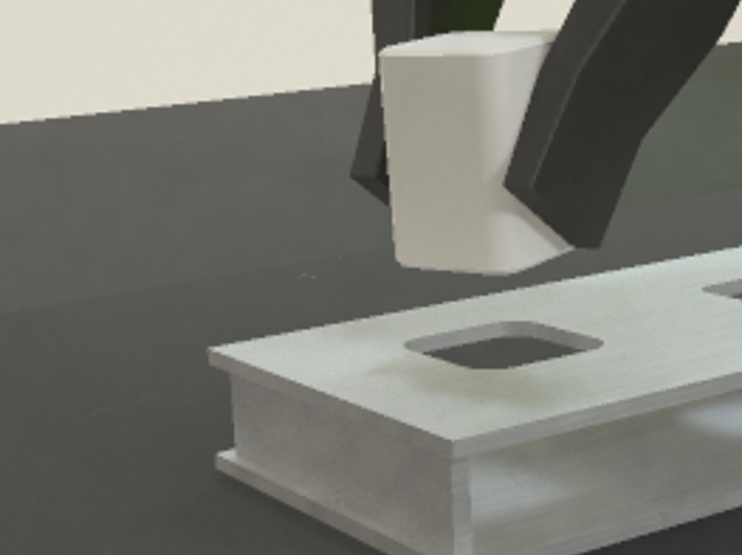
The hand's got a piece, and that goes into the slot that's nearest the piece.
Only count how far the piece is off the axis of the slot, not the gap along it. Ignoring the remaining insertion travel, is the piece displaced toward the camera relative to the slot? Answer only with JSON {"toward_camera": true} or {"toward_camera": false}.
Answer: {"toward_camera": true}

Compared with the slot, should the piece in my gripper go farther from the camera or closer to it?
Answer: It should go farther from the camera.

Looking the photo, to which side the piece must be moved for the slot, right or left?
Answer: Right

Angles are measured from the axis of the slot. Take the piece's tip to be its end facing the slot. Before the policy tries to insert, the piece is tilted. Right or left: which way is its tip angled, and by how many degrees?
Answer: Right, 1.9 degrees

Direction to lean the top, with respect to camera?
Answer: Away from the camera.

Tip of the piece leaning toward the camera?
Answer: No

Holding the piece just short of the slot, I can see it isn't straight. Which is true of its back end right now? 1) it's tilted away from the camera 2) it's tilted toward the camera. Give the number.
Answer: 2
